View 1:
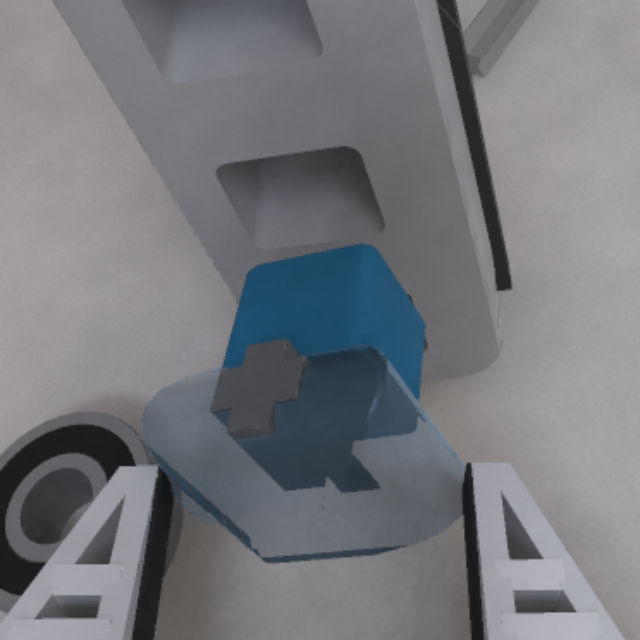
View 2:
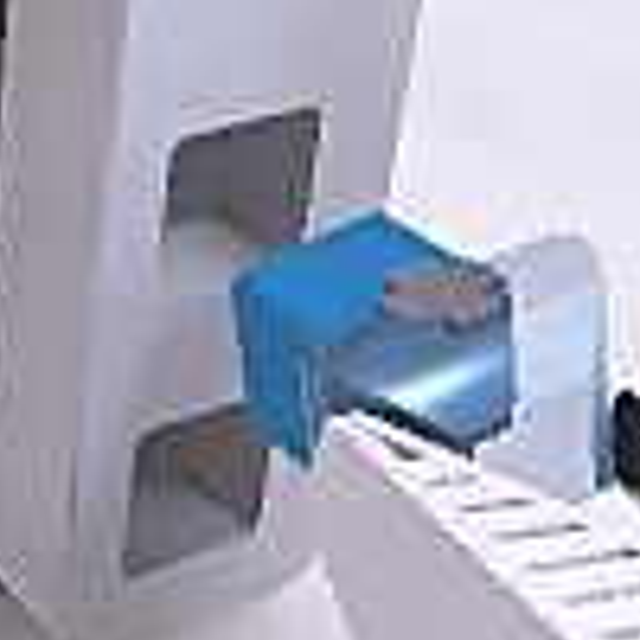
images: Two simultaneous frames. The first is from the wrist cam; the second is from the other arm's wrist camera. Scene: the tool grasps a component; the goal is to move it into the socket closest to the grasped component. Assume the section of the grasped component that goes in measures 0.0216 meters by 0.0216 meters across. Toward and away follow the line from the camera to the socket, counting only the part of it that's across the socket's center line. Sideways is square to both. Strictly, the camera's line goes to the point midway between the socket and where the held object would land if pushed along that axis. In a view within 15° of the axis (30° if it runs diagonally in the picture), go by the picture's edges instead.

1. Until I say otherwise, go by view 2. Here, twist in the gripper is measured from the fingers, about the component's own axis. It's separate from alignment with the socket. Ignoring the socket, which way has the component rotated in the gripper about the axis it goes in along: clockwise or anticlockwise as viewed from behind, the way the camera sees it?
anticlockwise
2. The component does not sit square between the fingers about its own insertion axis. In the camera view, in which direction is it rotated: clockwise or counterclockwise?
Counterclockwise
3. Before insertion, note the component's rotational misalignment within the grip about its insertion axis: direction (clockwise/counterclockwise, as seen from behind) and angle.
Counterclockwise, 24°
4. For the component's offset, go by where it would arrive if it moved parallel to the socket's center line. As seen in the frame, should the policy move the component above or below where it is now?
Above
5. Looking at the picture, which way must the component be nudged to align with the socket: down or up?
Up
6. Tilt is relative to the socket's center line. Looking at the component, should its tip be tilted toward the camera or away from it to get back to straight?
toward
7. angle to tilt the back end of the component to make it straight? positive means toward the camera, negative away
-8°
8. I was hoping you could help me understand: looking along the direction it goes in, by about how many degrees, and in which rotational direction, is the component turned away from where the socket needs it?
12° counterclockwise
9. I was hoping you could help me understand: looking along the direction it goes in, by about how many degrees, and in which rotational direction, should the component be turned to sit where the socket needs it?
12° clockwise
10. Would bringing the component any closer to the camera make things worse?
No
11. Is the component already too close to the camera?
No
